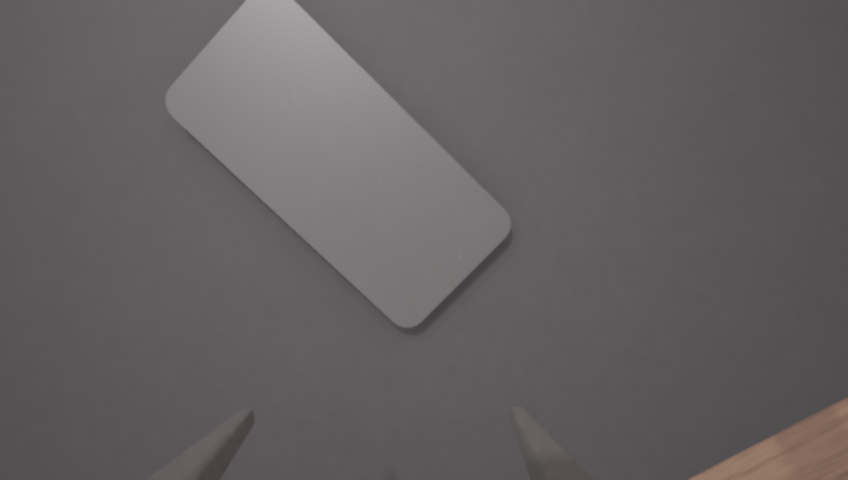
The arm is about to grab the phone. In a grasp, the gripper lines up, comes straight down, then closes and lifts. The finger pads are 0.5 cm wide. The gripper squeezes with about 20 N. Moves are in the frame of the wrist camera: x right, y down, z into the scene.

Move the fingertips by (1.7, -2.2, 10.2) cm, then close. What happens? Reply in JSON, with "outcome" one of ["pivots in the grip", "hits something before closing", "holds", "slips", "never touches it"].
{"outcome": "hits something before closing"}

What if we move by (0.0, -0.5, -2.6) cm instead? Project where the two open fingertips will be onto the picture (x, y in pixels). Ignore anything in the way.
(209, 438) and (533, 434)

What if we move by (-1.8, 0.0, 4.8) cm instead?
(252, 366) and (435, 364)
